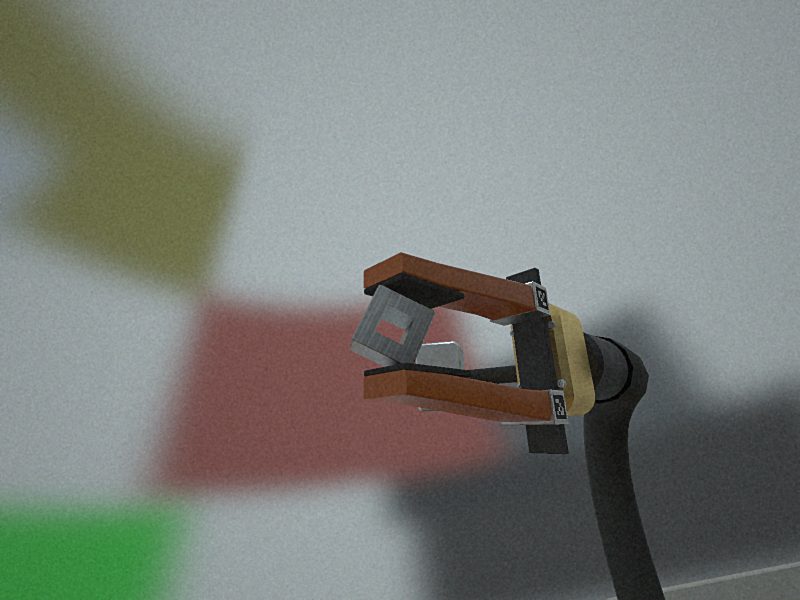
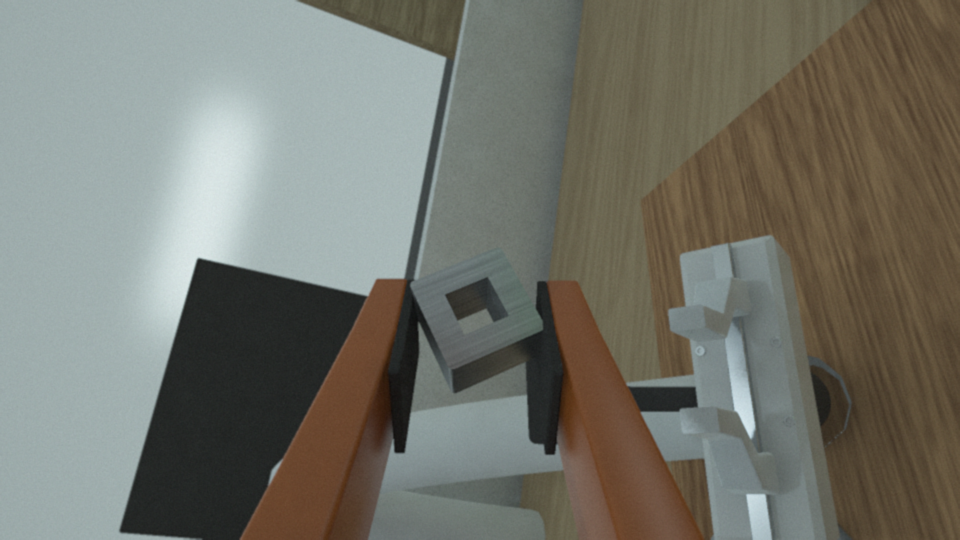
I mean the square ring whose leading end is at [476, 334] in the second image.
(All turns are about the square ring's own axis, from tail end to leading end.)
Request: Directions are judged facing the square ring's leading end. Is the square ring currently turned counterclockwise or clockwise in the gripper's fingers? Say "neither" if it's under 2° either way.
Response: Clockwise
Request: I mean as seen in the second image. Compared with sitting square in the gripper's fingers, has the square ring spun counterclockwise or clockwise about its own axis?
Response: Counterclockwise
